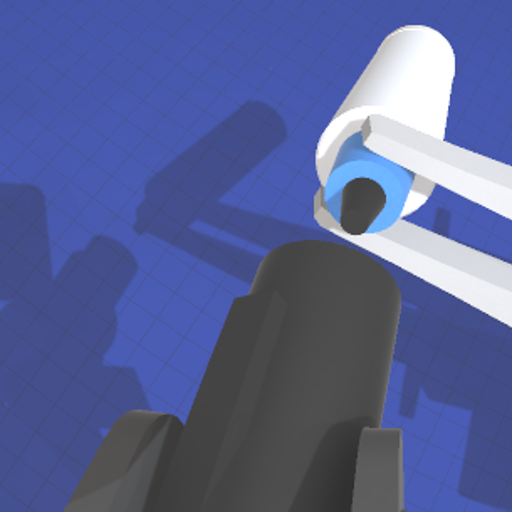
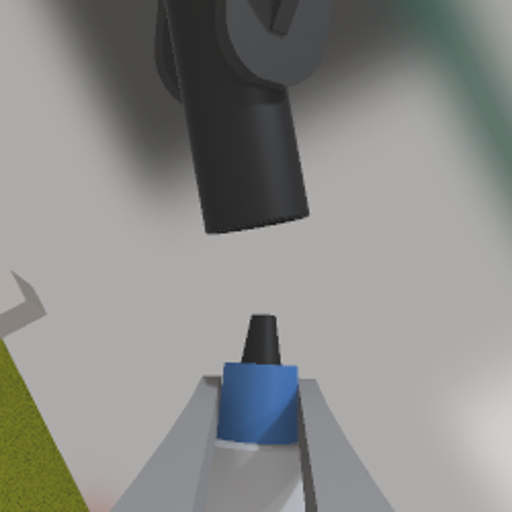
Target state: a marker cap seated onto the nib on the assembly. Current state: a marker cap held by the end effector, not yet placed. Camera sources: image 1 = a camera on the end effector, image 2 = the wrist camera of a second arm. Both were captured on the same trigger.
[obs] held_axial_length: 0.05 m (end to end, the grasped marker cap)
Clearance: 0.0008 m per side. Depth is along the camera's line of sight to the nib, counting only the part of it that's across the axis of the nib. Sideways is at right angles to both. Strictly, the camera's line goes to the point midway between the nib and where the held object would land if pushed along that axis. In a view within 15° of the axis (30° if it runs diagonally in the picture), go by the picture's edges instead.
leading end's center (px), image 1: [328, 291]
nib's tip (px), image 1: [354, 222]
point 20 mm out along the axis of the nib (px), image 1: [324, 299]
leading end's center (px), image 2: [257, 225]
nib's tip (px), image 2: [263, 315]
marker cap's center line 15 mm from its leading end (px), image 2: [242, 141]
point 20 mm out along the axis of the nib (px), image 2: [269, 201]
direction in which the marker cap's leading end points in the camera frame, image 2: [0.17, 0.98, 0.00]
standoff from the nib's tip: 1.5 cm
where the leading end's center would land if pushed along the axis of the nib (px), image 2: [253, 314]
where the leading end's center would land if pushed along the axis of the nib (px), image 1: [350, 233]

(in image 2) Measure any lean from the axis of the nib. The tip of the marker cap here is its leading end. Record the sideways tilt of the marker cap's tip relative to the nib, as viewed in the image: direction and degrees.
Right, 13°

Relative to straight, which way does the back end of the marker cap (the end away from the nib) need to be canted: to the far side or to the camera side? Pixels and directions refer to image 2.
Far side
